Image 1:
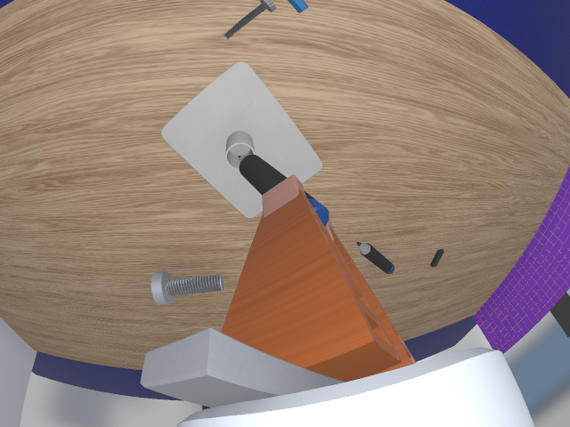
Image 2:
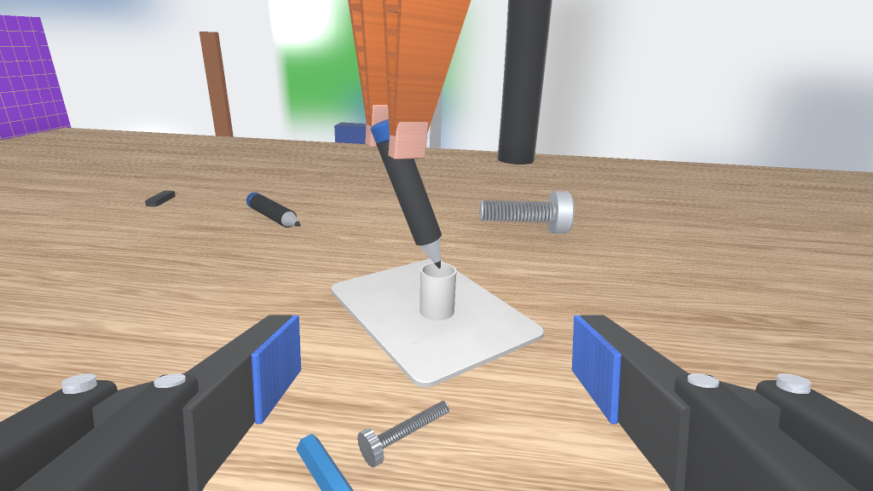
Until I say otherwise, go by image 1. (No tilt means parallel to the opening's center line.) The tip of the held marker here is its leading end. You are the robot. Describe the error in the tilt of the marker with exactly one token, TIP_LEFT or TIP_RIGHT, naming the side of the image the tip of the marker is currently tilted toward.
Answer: TIP_LEFT
